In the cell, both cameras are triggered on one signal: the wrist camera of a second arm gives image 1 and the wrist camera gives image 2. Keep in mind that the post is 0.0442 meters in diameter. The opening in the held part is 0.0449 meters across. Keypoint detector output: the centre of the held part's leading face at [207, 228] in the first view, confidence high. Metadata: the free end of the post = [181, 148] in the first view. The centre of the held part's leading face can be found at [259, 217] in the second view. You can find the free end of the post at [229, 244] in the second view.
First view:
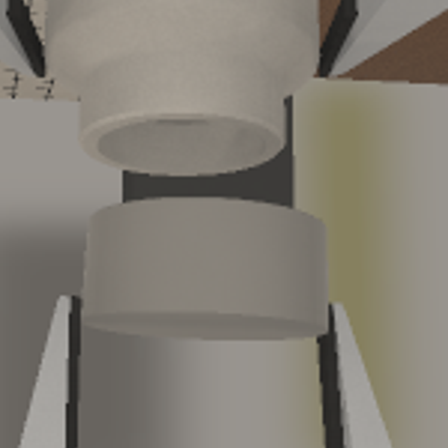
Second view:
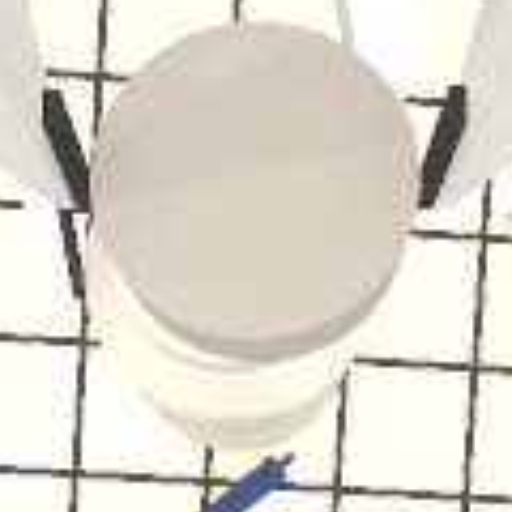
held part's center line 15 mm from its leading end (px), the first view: [204, 300]
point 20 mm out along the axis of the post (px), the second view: [226, 213]
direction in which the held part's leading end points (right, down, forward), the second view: [0.04, 0.15, 0.99]
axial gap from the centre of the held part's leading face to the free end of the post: 17.4 mm
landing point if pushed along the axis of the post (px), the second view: [259, 244]
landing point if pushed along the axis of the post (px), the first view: [206, 149]

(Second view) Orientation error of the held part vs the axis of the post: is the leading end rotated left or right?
right

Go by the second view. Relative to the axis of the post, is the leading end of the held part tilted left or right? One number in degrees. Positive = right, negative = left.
2.5
